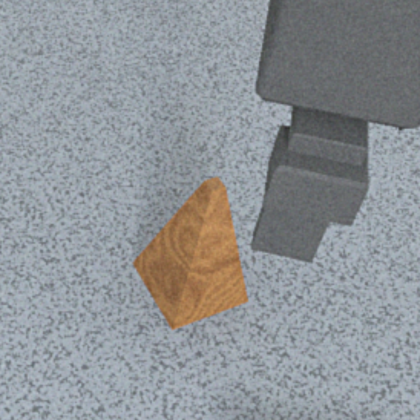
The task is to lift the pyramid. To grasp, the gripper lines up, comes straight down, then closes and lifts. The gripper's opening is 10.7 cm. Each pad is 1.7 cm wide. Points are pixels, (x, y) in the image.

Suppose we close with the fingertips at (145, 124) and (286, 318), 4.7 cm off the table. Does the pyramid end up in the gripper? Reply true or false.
true
